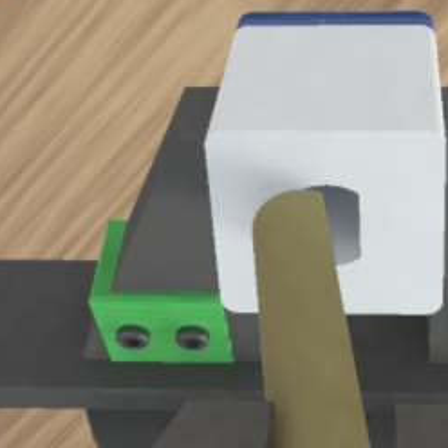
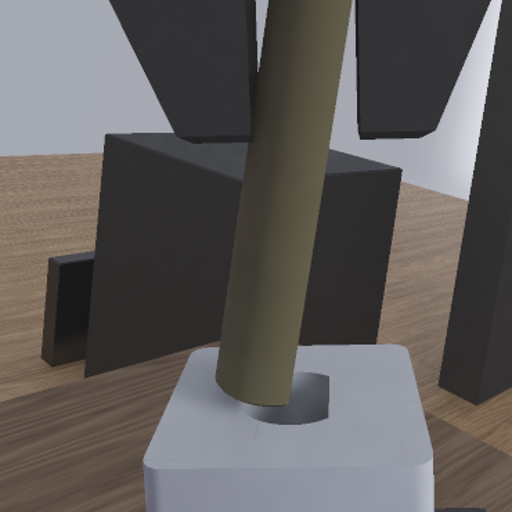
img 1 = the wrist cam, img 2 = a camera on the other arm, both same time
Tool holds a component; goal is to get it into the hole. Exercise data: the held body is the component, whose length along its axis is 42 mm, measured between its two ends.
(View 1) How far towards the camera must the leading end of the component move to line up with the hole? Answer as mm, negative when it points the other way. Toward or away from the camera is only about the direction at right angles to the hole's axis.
-0.6
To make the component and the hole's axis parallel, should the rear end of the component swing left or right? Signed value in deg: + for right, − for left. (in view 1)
-10
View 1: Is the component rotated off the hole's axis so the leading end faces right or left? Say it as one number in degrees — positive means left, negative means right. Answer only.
10
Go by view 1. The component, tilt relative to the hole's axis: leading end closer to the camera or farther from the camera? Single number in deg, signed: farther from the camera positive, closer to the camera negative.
1
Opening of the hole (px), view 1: [328, 226]
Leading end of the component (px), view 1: [297, 224]
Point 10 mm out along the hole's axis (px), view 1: [322, 304]
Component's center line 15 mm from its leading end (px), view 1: [315, 347]
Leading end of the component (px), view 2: [263, 384]
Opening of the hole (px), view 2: [294, 396]
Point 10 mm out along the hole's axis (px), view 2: [290, 290]
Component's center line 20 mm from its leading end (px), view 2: [295, 172]
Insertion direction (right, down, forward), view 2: [0.03, 0.99, 0.14]
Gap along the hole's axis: 0.8 mm
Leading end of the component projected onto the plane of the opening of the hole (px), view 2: [263, 392]
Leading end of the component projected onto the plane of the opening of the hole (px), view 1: [298, 218]
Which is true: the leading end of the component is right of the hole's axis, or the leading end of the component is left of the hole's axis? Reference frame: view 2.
Left
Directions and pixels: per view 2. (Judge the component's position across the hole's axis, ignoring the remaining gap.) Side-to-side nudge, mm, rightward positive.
2.8 mm
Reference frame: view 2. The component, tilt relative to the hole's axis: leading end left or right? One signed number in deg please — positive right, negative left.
-10
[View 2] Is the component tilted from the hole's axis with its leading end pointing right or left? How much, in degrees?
10° left
